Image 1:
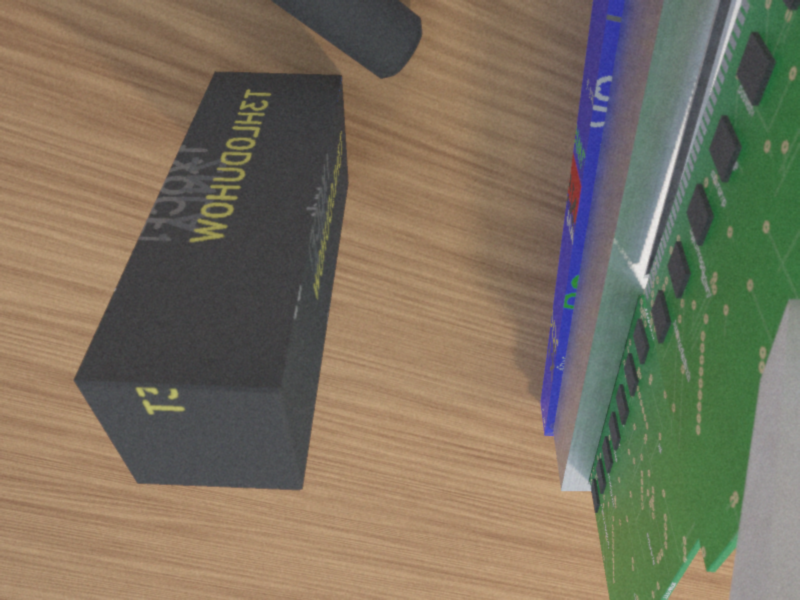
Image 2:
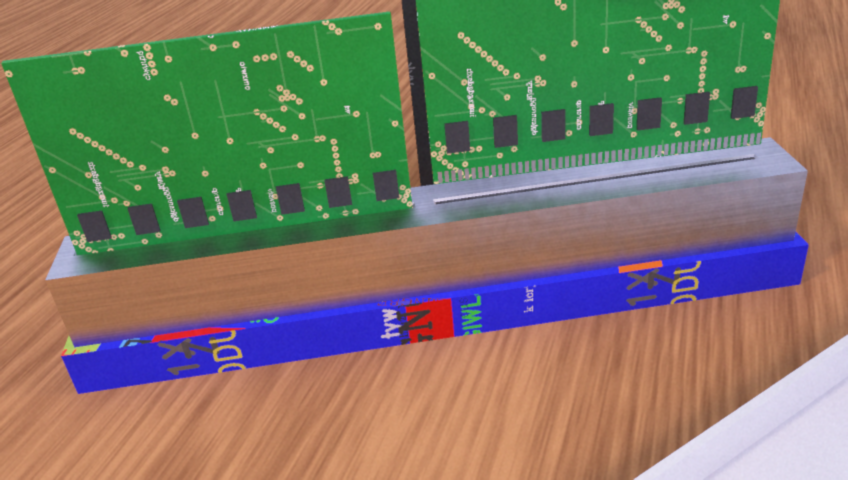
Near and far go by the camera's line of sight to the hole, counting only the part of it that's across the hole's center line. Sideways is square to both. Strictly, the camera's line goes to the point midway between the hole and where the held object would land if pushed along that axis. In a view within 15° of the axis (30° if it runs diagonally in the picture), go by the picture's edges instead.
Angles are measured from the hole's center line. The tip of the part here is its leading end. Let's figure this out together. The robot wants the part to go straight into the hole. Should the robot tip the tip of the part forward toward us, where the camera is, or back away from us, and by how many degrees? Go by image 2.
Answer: Back away from us, 2 degrees.
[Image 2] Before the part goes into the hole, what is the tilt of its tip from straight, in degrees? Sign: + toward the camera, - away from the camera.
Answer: +2°
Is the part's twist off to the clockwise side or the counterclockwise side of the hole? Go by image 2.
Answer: clockwise
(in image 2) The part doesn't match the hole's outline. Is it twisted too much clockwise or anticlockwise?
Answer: clockwise
